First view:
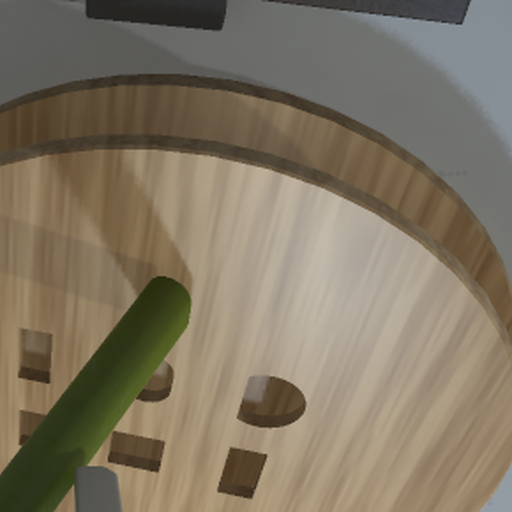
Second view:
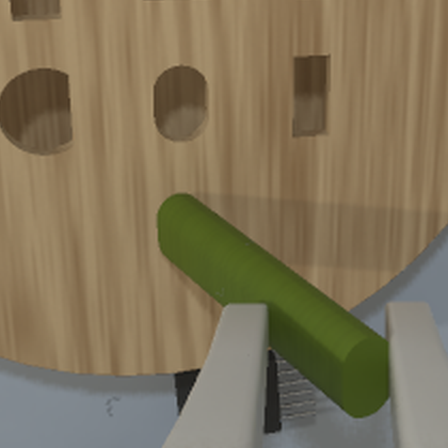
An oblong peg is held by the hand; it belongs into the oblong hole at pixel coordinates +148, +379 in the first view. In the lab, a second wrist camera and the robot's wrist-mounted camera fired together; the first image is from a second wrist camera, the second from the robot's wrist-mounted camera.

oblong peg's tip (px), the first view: [168, 305]
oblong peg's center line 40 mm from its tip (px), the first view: [34, 484]
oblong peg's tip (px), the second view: [179, 226]
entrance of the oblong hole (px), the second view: [181, 104]
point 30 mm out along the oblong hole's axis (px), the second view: [212, 180]
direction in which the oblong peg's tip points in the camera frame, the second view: [-0.54, -0.36, 0.77]
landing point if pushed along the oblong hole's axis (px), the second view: [178, 223]
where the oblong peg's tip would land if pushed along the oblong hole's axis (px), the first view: [169, 299]

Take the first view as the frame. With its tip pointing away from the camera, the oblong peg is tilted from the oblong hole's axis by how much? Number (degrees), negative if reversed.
-2.1

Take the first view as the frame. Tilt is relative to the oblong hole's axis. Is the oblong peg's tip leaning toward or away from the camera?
It's leaning toward the camera.

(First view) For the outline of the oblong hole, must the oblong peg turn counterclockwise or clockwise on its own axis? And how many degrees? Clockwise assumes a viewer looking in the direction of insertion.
clockwise, 1.8°

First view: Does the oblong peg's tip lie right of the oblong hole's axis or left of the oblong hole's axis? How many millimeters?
0 mm

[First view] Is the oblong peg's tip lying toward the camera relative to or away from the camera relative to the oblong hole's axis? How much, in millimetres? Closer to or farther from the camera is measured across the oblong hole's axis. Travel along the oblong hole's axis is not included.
toward, 20 mm

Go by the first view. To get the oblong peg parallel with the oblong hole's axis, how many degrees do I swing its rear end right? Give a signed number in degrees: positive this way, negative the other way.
+18.1

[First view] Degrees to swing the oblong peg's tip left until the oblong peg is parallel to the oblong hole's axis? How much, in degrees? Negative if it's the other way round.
+18.1

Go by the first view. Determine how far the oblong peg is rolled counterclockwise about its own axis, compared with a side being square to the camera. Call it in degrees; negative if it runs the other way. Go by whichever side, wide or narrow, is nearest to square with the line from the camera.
+20.2
